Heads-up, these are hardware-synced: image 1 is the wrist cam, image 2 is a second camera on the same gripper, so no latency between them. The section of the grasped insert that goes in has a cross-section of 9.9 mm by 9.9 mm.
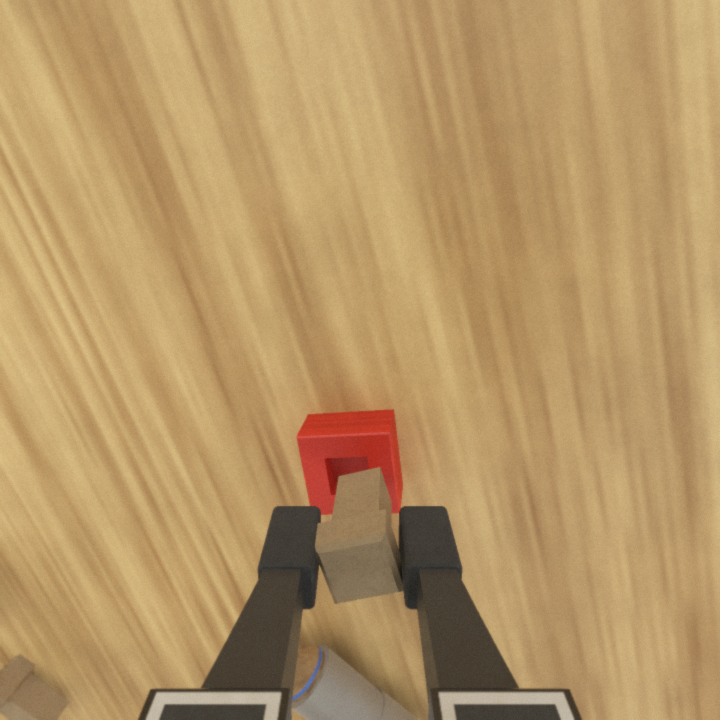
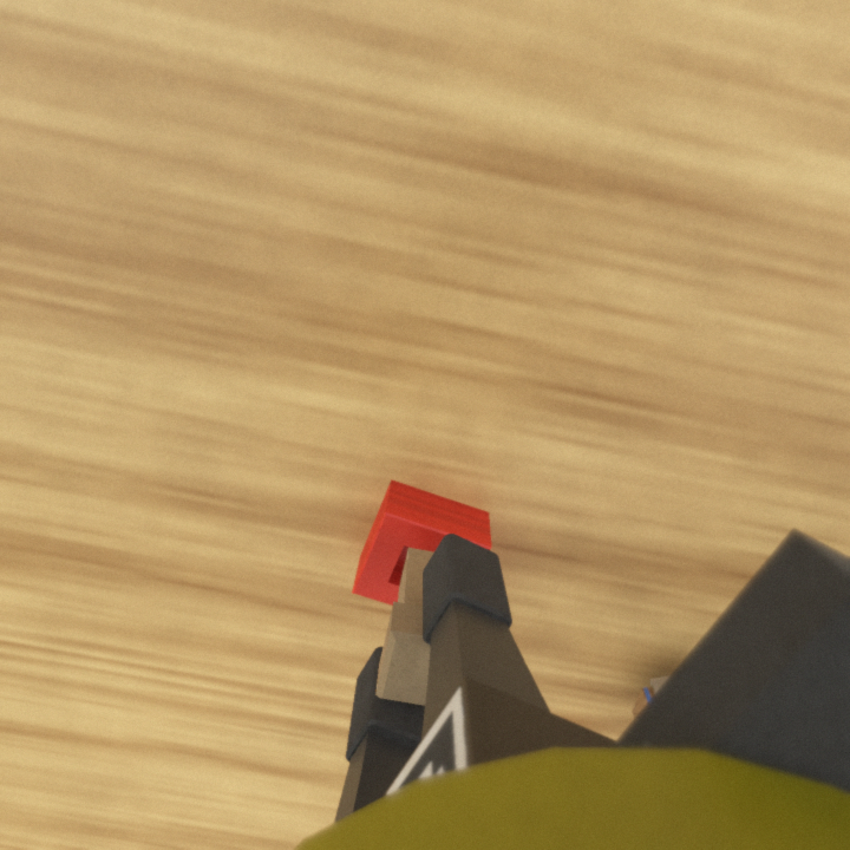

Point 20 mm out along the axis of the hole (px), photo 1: (333, 530)
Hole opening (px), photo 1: (348, 476)
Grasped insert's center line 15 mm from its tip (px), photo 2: (427, 625)
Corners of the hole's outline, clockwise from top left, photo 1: (324, 458), (367, 456), (372, 494), (330, 495)
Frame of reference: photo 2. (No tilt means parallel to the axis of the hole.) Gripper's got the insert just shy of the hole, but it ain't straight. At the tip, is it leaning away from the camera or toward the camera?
Away
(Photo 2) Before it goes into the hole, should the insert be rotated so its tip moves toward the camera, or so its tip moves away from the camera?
It should be rotated so its tip moves toward the camera.
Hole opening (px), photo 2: (419, 572)
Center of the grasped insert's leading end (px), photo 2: (428, 572)
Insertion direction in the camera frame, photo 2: [0.05, -0.46, 0.89]
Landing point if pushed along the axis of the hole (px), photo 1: (368, 477)
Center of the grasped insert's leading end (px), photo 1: (365, 489)
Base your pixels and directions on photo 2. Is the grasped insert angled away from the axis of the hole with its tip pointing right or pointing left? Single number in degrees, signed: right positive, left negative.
-1
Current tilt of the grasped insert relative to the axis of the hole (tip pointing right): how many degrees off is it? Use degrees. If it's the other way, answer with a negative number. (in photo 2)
-1
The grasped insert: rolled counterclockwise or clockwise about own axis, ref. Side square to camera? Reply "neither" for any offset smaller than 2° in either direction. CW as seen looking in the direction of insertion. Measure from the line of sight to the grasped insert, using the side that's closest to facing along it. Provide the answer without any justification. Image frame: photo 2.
Clockwise
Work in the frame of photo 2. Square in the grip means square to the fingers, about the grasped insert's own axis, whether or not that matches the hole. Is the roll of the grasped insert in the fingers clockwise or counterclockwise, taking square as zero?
Counterclockwise
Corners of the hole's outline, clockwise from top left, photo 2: (404, 545), (452, 561), (434, 597), (387, 582)
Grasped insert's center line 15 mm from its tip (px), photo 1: (362, 532)
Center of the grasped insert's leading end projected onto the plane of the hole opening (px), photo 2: (429, 556)
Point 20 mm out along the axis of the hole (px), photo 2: (413, 648)
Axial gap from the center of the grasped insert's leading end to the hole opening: 5.1 mm
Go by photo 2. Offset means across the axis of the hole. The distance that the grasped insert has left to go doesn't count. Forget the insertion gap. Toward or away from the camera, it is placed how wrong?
Too much toward the camera
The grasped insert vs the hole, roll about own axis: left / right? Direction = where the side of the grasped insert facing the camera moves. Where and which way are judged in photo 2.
Left
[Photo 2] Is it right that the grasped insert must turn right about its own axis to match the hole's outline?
Yes
